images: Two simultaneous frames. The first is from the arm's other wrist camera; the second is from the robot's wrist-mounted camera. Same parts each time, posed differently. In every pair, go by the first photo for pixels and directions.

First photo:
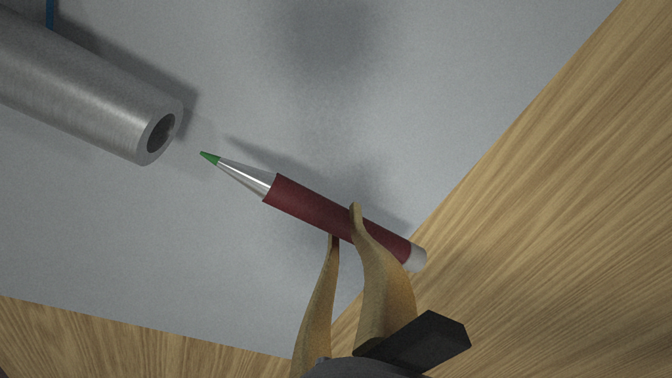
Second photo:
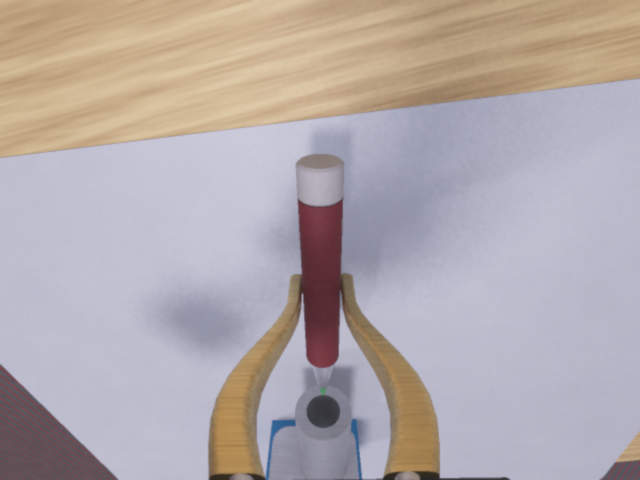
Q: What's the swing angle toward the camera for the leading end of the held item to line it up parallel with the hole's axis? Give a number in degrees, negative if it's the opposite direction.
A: 0

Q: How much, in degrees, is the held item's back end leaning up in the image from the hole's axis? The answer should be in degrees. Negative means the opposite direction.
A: 0
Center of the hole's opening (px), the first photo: [161, 133]
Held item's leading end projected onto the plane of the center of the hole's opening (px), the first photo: [161, 133]

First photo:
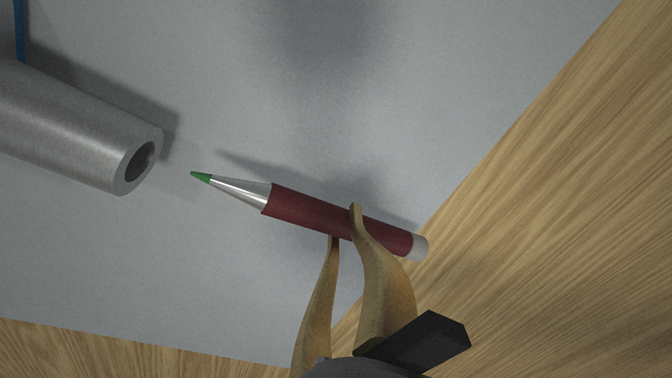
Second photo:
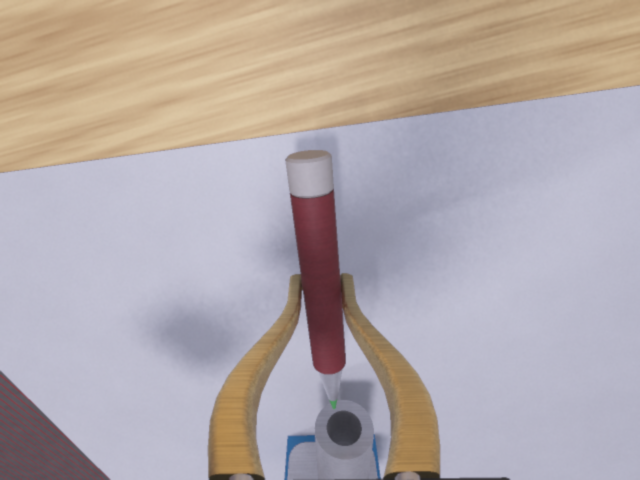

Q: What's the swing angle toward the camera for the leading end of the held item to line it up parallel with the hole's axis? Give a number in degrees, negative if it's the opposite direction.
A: -2

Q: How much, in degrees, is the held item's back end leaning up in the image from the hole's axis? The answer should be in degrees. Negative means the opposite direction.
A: 6
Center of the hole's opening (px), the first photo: [140, 161]
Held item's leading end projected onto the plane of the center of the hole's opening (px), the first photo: [142, 151]

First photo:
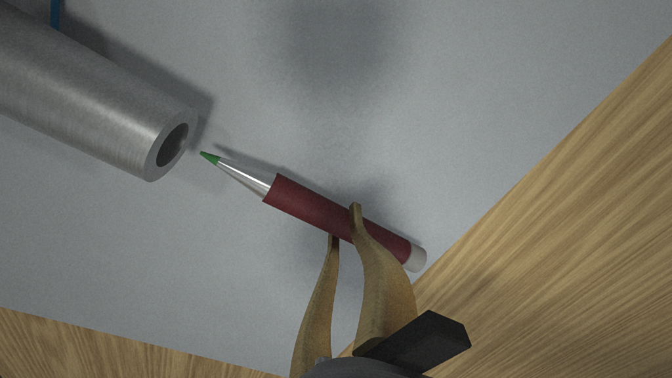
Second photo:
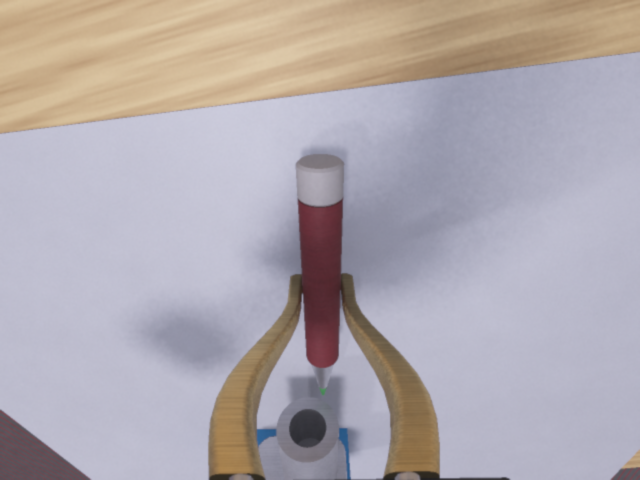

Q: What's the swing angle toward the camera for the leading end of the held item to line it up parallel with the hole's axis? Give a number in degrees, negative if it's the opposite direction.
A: -2

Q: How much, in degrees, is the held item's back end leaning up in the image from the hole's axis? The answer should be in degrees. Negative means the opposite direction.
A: 1
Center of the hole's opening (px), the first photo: [173, 145]
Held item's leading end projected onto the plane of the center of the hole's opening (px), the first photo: [188, 146]
